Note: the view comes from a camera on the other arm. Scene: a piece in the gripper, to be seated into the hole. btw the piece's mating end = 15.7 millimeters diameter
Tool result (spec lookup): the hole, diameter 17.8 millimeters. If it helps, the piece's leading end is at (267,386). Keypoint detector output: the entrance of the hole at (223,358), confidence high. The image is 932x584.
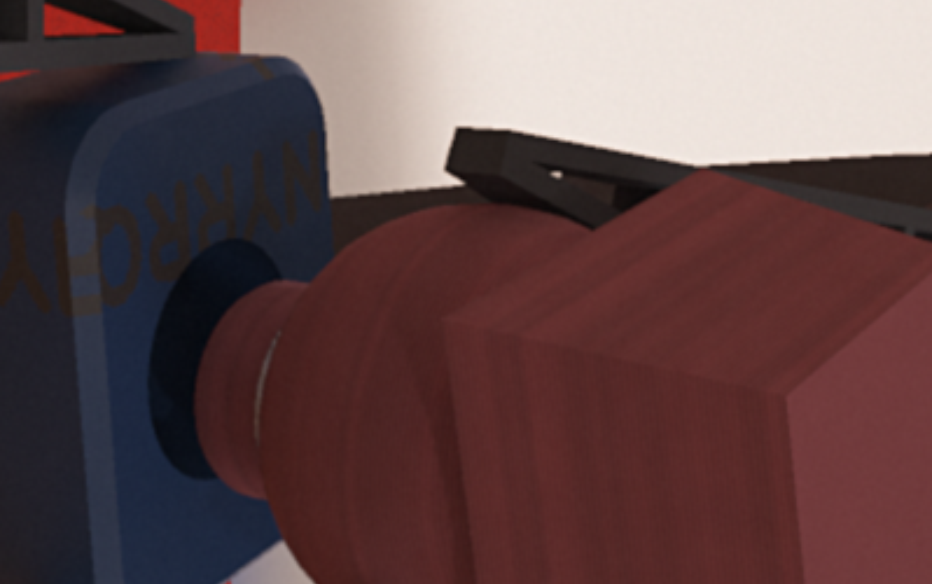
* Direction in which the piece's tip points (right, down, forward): [-0.80, 0.00, 0.60]
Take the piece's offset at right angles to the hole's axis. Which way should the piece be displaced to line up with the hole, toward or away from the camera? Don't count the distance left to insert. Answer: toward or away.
toward
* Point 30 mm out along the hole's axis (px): (589,415)
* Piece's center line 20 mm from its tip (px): (486,426)
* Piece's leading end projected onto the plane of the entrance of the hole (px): (228,380)
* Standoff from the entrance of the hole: 3.5 mm
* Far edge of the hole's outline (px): (288,369)
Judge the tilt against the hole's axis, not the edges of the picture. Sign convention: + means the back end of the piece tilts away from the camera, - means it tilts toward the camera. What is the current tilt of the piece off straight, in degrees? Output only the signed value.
-8
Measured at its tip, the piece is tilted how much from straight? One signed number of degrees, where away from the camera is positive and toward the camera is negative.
+8°
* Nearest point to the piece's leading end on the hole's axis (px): (262,364)
